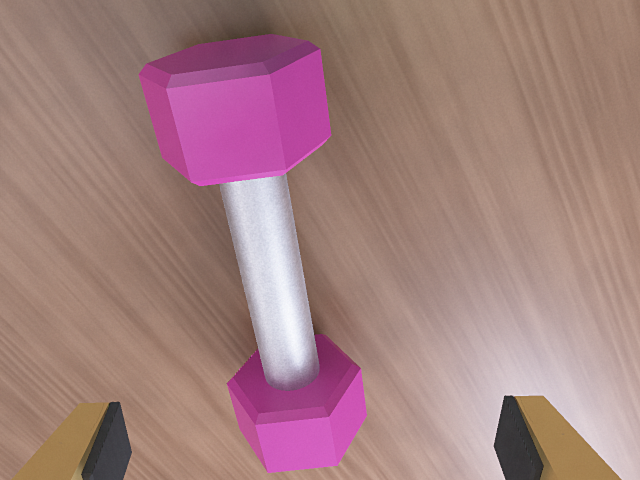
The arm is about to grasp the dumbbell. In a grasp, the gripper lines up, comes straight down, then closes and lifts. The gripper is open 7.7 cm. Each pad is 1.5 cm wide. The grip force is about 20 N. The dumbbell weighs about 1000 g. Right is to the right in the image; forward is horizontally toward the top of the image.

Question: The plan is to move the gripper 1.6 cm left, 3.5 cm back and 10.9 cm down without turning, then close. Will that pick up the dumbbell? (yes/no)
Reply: yes

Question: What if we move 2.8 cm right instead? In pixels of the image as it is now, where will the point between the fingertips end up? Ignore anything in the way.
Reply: [449, 421]

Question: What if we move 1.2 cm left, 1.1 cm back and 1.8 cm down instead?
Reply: [264, 397]

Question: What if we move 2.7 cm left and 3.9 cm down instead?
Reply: [211, 312]

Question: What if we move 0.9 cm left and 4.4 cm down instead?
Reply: [280, 300]

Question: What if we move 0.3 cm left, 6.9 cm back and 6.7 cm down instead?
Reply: [304, 417]
